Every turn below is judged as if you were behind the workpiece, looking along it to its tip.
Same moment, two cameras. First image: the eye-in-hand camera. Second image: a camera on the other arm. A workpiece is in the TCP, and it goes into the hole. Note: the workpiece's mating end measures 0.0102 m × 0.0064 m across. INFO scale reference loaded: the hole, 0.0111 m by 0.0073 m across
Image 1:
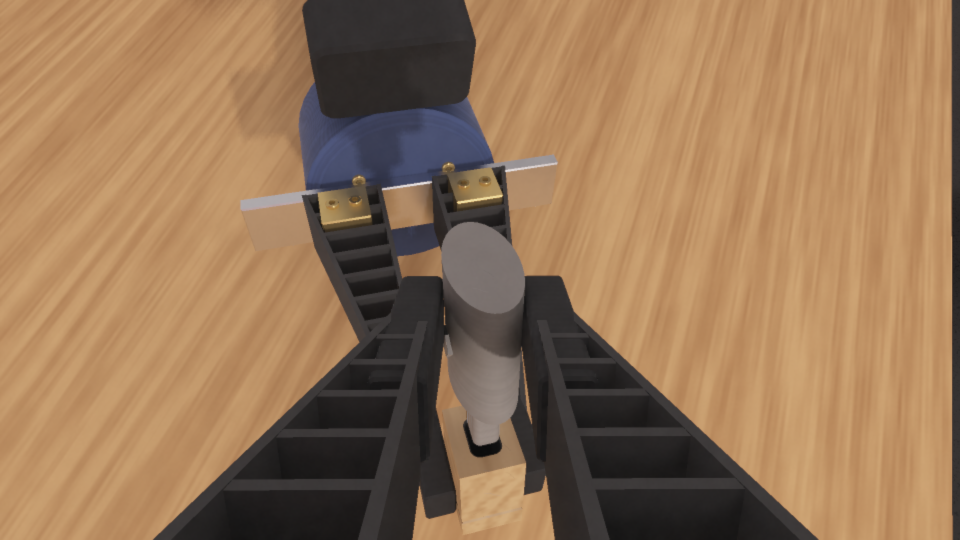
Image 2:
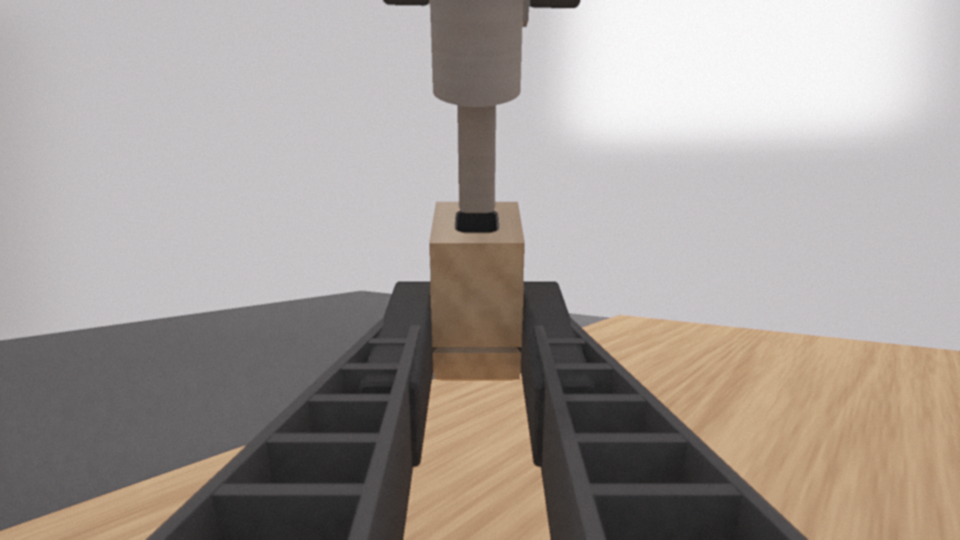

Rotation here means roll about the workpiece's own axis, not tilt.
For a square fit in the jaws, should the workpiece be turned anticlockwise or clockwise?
Clockwise

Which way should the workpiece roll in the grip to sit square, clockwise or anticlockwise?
Clockwise
